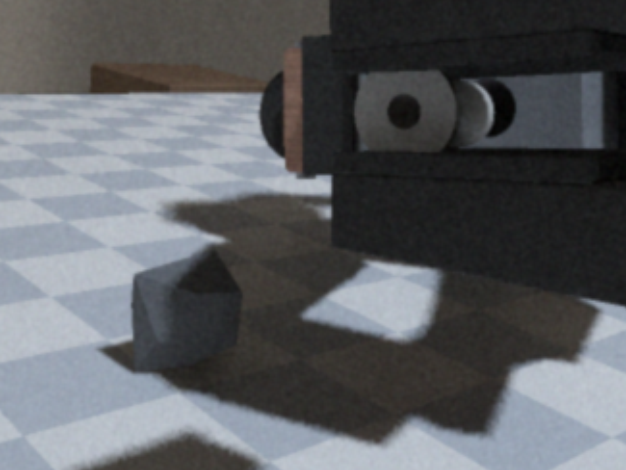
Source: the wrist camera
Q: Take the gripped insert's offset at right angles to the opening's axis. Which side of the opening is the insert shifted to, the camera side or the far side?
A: The camera side, 1 mm.
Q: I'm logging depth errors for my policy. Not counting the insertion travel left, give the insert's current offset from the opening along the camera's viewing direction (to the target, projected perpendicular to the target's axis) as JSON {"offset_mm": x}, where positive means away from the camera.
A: {"offset_mm": -1}
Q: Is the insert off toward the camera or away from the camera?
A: toward the camera
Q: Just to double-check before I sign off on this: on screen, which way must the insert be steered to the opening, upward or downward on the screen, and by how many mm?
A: Upward, 1 mm
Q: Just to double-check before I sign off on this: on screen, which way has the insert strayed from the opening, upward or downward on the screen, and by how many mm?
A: Downward, 1 mm
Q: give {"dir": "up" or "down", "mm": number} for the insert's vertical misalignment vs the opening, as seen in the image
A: {"dir": "down", "mm": 1}
